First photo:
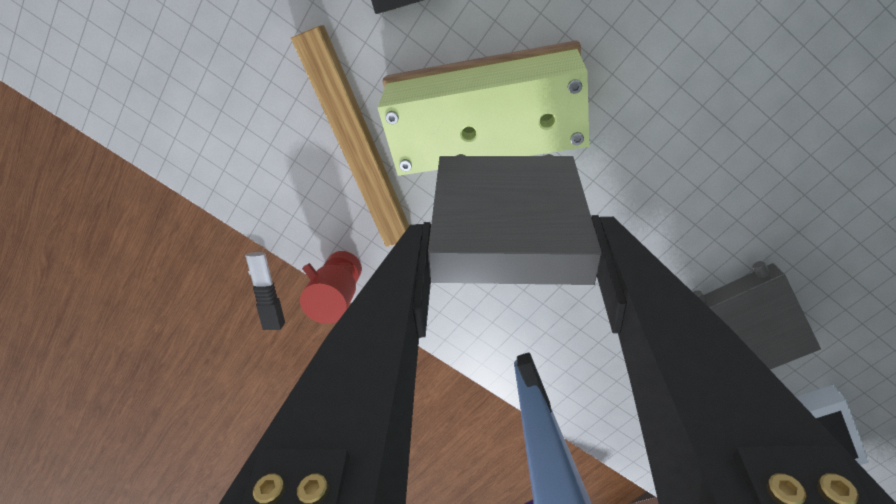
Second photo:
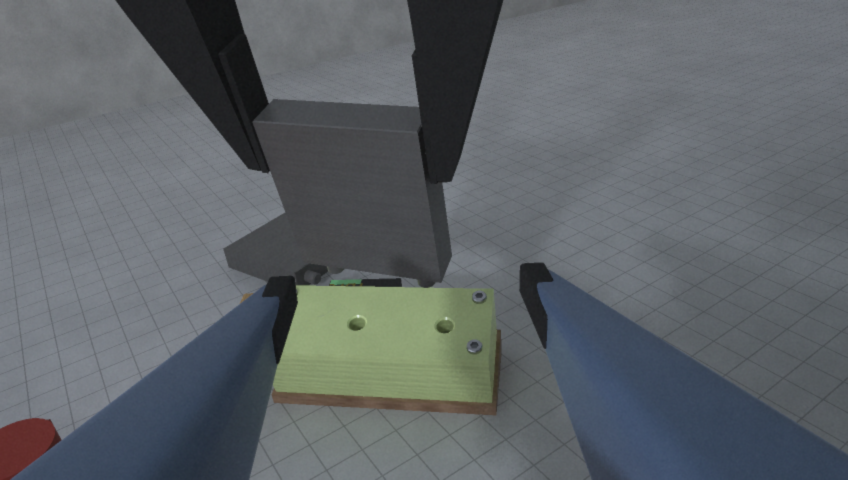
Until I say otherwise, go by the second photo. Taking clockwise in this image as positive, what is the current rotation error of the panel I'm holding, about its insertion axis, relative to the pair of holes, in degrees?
+10°

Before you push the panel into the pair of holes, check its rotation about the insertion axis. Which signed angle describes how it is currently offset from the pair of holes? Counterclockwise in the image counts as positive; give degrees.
-10°

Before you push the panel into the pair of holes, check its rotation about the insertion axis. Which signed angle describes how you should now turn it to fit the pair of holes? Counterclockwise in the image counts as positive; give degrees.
+10°

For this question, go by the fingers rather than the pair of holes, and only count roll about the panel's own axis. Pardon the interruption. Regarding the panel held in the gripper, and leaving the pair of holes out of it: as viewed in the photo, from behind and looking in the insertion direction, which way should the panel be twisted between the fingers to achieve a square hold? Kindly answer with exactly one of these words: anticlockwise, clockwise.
anticlockwise

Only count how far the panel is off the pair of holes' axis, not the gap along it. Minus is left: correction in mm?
2.7 mm

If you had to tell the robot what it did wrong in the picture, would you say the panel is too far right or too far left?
I'd say it's too far left.

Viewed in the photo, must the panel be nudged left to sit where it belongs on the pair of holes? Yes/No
No
